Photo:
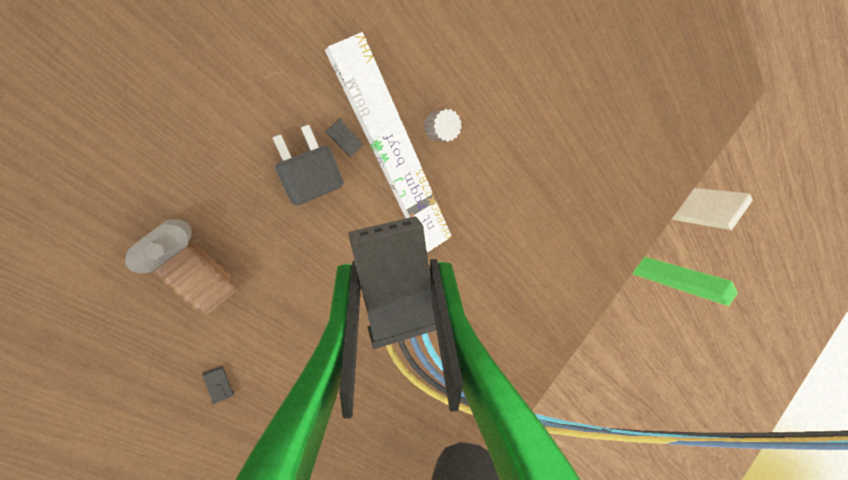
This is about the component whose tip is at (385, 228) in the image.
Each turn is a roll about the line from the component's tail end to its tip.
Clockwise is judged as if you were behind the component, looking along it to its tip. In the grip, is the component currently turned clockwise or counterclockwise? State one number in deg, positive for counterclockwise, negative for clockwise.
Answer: -11

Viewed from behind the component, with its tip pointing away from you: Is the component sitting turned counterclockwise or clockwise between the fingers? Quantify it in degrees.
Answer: 11° clockwise
